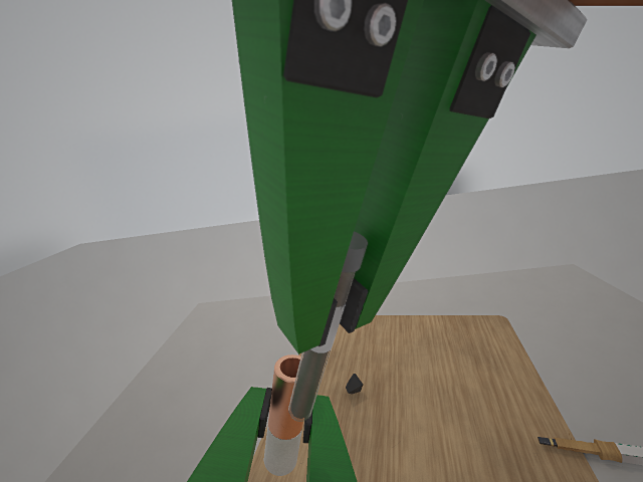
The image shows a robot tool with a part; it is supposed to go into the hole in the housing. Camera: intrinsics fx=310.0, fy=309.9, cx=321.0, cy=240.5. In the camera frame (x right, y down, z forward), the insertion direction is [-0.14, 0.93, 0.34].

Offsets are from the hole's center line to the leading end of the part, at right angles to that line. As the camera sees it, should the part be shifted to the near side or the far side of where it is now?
the far side

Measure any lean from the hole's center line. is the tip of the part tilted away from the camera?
yes

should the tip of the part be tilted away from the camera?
no

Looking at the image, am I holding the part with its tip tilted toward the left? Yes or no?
Yes

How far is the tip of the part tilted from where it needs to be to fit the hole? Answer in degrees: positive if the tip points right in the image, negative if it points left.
-4°

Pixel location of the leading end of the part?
[299, 411]

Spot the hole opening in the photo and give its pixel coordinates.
[293, 367]

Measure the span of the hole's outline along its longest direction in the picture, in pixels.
27 px

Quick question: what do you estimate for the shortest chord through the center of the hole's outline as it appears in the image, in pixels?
20 px

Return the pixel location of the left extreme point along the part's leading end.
[289, 409]

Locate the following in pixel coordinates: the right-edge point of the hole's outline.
[306, 369]

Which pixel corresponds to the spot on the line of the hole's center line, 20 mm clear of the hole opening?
[299, 326]

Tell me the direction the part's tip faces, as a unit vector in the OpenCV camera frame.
[-0.20, 0.86, 0.48]

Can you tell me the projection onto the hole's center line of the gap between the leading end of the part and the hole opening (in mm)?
2.1 mm

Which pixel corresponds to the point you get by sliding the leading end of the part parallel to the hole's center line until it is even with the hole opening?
[299, 415]

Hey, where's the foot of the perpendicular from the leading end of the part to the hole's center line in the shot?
[294, 363]
